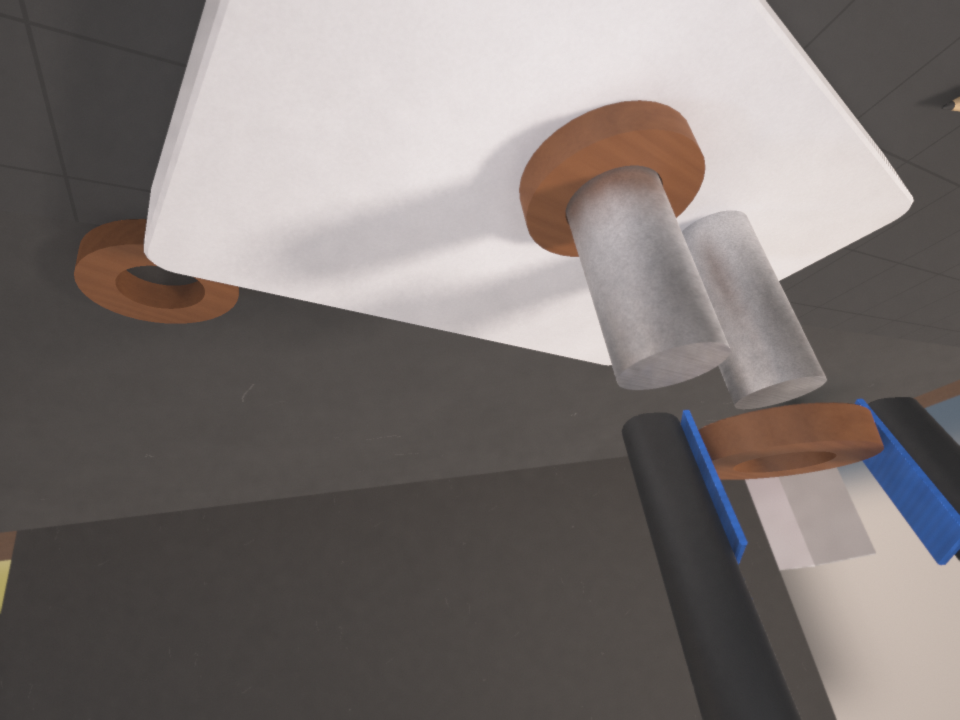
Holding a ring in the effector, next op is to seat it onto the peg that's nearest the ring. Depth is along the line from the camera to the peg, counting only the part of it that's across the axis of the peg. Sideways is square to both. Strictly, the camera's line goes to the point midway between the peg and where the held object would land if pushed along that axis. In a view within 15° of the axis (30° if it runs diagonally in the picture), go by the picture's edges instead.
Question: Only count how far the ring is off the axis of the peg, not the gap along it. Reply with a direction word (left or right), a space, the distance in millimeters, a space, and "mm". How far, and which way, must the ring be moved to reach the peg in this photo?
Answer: right 4 mm

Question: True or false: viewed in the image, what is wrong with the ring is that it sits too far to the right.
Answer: False

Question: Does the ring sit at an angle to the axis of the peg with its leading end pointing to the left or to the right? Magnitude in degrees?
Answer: Right, 6°

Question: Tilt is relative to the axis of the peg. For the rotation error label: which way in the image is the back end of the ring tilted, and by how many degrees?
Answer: Left, 6°

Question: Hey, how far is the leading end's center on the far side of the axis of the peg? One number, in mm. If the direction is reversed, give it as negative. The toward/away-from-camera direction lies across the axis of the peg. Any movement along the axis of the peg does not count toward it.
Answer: 0
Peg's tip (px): [779, 393]
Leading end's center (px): [773, 429]
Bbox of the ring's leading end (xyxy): [688, 401, 869, 449]
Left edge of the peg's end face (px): [735, 407]
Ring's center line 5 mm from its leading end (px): [779, 450]
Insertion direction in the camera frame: [-0.16, -0.89, 0.42]
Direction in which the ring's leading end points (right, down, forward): [-0.04, -0.91, 0.42]
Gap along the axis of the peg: 7 mm
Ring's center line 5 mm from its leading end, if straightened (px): [782, 449]
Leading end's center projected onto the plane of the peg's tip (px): [760, 399]
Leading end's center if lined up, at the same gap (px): [792, 423]
